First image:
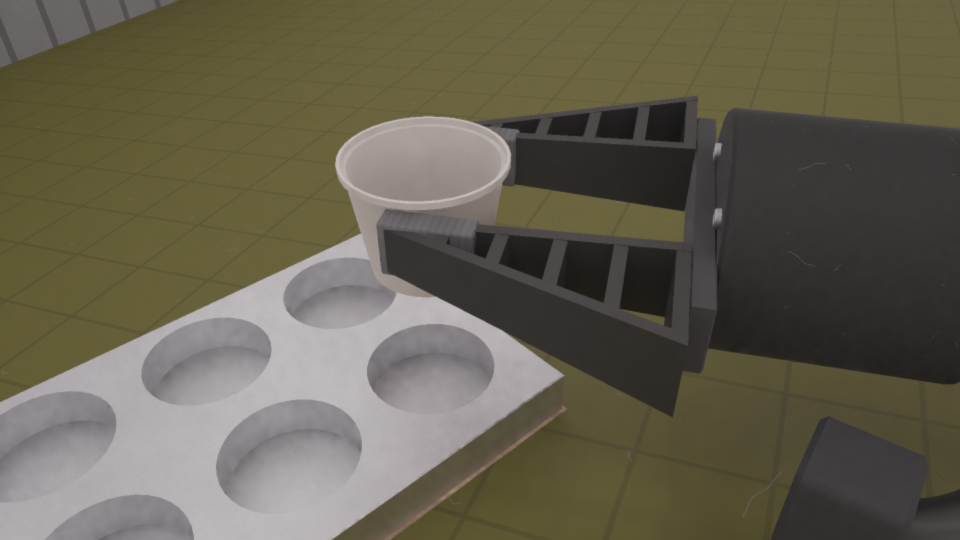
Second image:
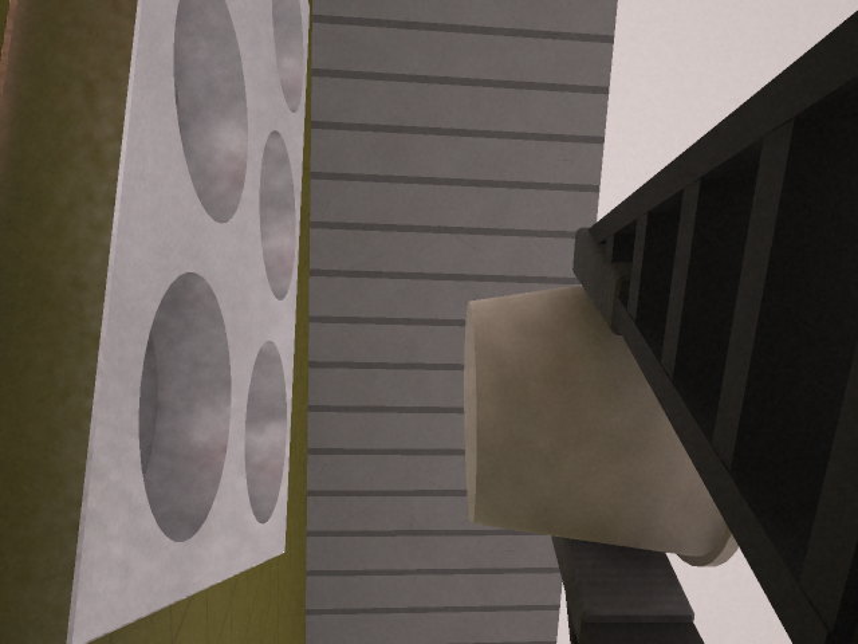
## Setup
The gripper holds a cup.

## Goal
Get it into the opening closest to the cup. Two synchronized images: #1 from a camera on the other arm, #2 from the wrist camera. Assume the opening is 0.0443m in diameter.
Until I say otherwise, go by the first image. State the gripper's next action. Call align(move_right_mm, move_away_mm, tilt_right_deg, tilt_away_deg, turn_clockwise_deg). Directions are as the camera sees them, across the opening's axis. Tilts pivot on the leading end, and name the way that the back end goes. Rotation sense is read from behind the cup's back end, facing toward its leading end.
align(-1.9, 0.6, 0, 0, 0)
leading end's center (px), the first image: [430, 260]
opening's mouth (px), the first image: [430, 366]
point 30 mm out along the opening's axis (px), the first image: [426, 299]
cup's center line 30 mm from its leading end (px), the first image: [424, 176]
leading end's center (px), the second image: [469, 410]
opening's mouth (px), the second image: [193, 404]
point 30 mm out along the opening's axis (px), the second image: [372, 404]
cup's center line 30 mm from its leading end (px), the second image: [650, 409]
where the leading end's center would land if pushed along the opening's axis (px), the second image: [189, 410]
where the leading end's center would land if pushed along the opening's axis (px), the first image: [436, 366]

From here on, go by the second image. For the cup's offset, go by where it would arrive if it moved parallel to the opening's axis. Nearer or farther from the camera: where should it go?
farther

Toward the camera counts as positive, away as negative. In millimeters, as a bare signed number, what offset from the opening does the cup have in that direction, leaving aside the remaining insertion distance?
2
